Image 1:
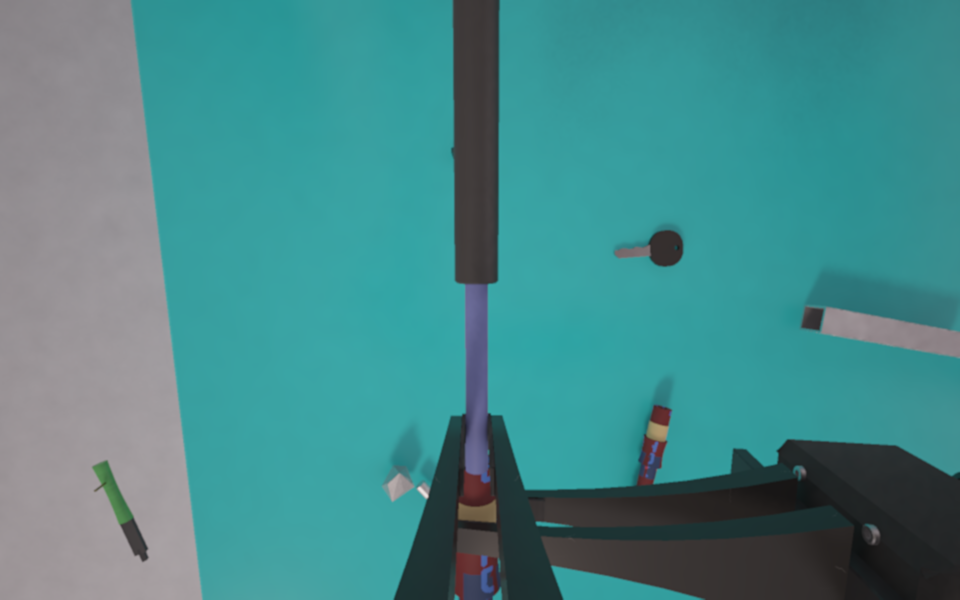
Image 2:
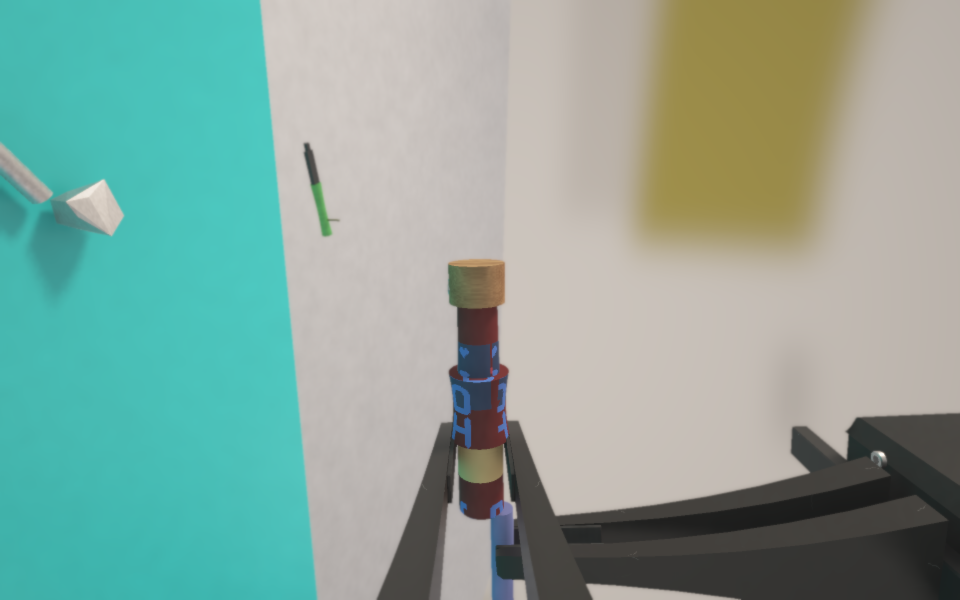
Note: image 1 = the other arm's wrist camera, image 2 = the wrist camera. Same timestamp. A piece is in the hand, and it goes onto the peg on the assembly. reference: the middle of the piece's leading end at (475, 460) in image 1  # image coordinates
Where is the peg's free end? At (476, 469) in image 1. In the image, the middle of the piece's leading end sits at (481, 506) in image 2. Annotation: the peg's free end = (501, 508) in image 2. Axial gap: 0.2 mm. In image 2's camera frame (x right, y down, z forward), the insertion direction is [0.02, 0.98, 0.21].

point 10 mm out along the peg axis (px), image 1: (476, 500)
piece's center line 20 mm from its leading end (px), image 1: (475, 520)
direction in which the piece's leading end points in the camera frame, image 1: [0.00, -0.99, -0.13]
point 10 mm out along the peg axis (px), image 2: (501, 477)
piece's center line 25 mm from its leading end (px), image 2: (479, 427)
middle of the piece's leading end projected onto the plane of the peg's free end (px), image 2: (481, 506)
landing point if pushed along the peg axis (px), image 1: (475, 460)

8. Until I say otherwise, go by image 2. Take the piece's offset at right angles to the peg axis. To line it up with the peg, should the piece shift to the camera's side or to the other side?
the camera's side

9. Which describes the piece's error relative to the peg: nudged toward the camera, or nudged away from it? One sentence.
It's nudged away from the camera.

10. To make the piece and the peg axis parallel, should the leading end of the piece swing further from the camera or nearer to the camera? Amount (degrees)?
0°
